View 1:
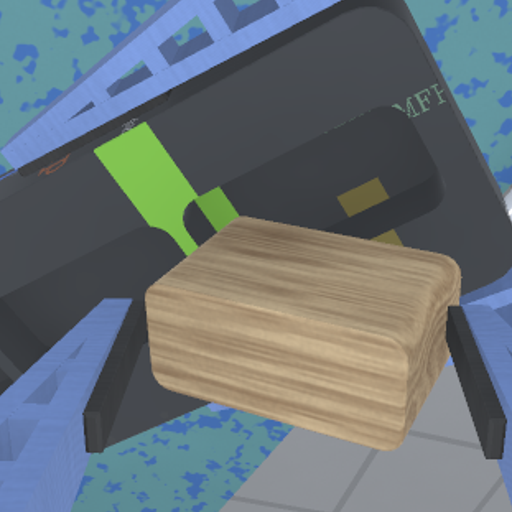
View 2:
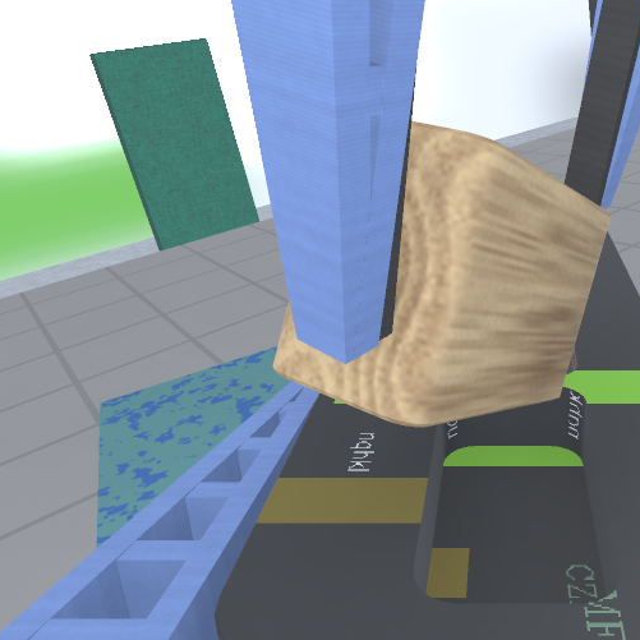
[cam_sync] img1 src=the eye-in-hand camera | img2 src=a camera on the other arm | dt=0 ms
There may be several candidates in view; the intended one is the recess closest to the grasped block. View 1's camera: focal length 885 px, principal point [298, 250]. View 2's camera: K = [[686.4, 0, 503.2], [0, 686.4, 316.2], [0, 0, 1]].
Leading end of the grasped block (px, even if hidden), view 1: [339, 284]
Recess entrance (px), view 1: [312, 205]
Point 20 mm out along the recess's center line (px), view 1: [310, 268]
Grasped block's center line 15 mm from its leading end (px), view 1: [302, 327]
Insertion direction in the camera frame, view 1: [0.03, -0.53, 0.85]
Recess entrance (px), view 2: [515, 469]
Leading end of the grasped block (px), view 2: [438, 386]
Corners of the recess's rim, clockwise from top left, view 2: [443, 385], [582, 385], [630, 603], [407, 603]
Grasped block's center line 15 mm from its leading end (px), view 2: [470, 267]
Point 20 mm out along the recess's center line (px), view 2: [516, 328]
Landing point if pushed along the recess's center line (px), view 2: [442, 470]
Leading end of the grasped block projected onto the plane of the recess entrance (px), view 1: [338, 245]
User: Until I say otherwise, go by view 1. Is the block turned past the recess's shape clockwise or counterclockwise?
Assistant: clockwise
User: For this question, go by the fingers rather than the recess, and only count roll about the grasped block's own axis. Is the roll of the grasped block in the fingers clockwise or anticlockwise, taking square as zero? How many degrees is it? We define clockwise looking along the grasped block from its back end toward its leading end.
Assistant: Anticlockwise, 1°
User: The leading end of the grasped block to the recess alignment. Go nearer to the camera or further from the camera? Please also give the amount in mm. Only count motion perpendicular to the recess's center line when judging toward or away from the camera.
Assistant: Nearer, 8.2 mm
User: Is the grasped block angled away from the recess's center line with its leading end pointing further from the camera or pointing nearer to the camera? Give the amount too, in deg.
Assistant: Further, 5°
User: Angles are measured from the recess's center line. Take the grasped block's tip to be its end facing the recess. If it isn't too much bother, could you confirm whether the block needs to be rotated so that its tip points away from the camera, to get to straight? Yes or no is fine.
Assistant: No
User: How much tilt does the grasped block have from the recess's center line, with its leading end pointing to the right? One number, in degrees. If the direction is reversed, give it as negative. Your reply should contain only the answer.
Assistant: +23
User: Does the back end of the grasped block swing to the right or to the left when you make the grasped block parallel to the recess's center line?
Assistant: Right
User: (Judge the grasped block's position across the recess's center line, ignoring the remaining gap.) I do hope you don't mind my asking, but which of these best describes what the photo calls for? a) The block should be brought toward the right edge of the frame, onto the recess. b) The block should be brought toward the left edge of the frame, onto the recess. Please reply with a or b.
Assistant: b
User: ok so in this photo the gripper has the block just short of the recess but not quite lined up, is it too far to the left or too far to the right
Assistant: too far to the right
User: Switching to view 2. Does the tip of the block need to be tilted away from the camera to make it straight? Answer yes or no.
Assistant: yes
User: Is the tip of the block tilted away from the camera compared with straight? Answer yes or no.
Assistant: no
